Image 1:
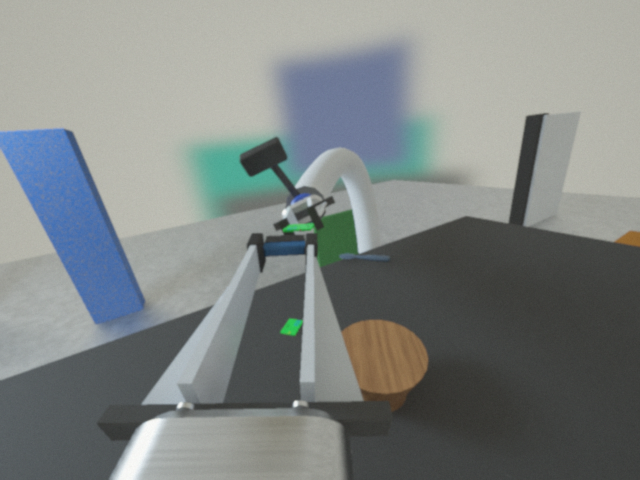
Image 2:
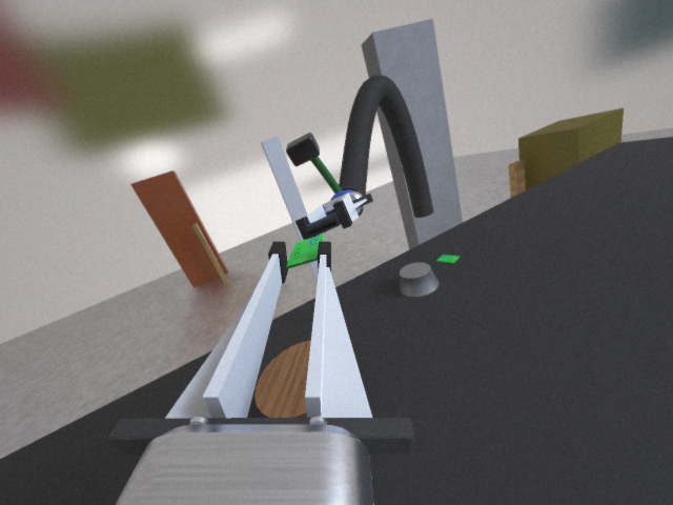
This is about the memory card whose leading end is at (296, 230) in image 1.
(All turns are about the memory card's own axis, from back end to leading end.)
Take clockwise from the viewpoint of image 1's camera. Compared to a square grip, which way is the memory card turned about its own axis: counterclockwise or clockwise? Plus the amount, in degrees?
23° clockwise
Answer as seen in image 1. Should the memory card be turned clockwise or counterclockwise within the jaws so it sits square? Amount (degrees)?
23° counterclockwise
